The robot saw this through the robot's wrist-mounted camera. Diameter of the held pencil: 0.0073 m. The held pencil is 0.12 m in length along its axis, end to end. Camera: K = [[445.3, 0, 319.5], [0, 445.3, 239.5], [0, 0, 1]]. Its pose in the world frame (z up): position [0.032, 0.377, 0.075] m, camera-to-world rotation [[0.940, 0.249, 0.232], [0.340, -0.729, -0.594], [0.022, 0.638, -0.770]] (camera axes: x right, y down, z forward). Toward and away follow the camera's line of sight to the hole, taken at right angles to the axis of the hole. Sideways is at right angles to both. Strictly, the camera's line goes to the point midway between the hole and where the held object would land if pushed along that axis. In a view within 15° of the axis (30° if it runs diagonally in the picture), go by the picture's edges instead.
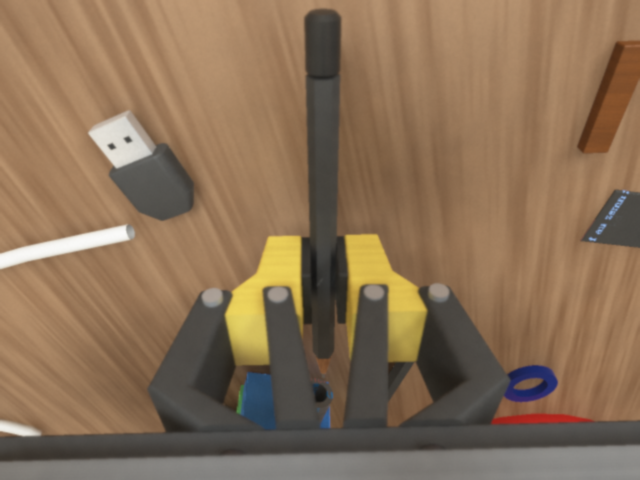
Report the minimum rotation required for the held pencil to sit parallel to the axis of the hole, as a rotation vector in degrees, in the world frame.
[1, 0, -15]

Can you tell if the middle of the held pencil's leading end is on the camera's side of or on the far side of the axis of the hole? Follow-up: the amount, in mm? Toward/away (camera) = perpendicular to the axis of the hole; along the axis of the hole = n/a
1.6 mm to the far side

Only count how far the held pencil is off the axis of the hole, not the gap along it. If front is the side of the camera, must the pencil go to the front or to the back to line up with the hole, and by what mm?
To the front, 1.6 mm.

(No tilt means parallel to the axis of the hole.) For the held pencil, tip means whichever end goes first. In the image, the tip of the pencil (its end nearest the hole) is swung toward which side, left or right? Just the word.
right

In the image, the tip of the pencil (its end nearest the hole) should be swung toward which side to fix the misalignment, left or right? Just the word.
left

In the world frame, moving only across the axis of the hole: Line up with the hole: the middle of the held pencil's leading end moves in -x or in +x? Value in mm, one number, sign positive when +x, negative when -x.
-0.4

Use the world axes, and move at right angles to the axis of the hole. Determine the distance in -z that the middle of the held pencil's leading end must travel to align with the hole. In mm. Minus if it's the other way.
-1.6

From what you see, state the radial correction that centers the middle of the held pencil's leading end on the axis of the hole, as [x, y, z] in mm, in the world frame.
[-0.4, 0.0, 1.6]
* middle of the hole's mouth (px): [317, 392]
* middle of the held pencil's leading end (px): [323, 377]
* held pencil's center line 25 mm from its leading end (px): [323, 332]
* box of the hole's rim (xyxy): [306, 383, 327, 402]
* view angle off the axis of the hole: 34 degrees
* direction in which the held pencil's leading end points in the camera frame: [0.01, 0.78, 0.63]
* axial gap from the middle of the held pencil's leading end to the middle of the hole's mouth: 7.8 mm
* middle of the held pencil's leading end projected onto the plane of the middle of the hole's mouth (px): [318, 389]
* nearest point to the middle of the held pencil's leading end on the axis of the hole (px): [322, 381]
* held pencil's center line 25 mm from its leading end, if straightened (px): [342, 334]
